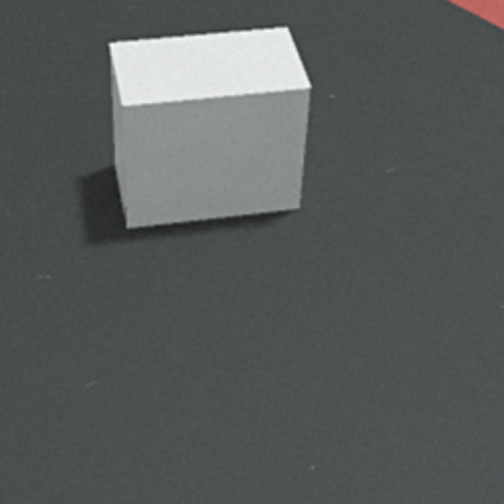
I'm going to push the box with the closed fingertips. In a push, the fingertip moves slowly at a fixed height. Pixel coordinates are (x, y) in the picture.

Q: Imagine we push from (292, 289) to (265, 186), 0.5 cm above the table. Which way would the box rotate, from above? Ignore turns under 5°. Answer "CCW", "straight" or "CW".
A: CCW
